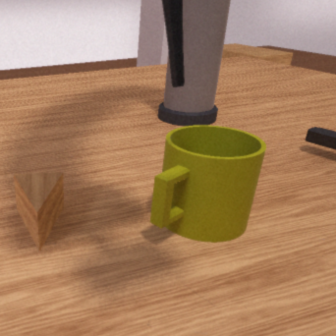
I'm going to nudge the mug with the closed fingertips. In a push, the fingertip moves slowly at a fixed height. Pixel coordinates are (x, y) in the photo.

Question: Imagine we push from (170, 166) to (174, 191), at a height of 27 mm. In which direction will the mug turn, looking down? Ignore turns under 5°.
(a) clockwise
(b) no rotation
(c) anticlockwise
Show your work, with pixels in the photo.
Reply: In the photo, it goes mostly down.
The center of mass is at (201, 189). Projected to the push's height, it's at (201, 194).
The push's line passes left of the center of mass.
Pushing down, left of the center of mass, turns it counterclockwise.
Answer: c
